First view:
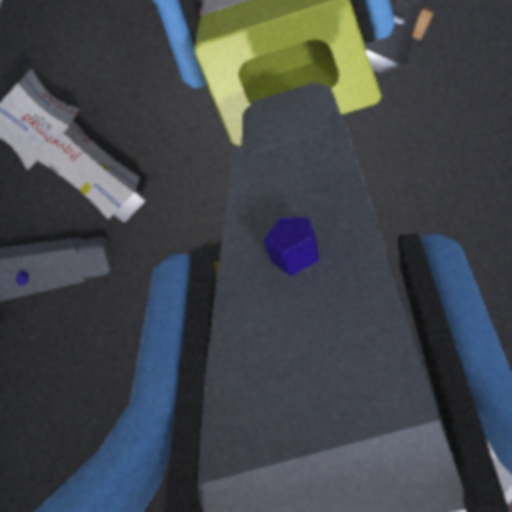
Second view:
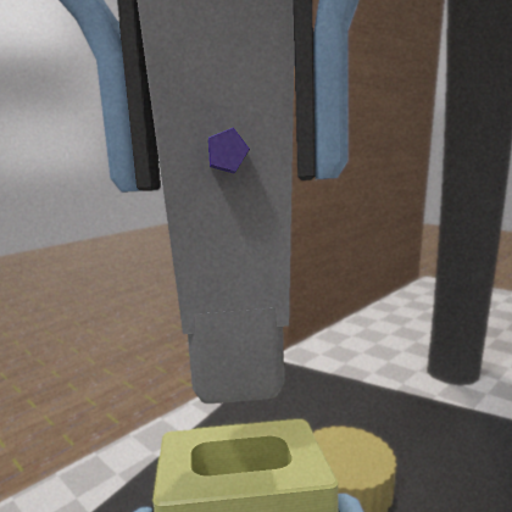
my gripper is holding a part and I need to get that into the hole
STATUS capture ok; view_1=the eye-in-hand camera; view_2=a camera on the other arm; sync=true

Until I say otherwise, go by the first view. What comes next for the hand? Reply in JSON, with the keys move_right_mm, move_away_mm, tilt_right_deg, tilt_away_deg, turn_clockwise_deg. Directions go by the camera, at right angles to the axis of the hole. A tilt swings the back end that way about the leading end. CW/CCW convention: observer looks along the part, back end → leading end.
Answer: {"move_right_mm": 0.3, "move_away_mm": -0.1, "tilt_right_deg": 0, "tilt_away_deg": 0, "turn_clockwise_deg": 0}
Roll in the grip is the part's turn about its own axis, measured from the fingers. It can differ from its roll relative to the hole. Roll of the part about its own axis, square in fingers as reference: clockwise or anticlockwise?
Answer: Anticlockwise
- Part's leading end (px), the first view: (291, 110)
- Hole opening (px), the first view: (288, 75)
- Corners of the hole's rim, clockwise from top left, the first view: (233, 64), (326, 34), (344, 85), (252, 114)
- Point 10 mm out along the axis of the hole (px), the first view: (292, 105)
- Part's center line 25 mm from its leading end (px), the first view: (302, 215)
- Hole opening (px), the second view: (240, 454)
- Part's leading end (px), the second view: (238, 392)
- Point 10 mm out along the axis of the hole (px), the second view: (237, 400)
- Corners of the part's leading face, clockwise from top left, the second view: (200, 387), (272, 380), (279, 397), (200, 405)
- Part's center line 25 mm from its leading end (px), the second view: (229, 238)
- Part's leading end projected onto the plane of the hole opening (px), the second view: (241, 454)
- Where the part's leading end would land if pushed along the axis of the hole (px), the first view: (287, 75)
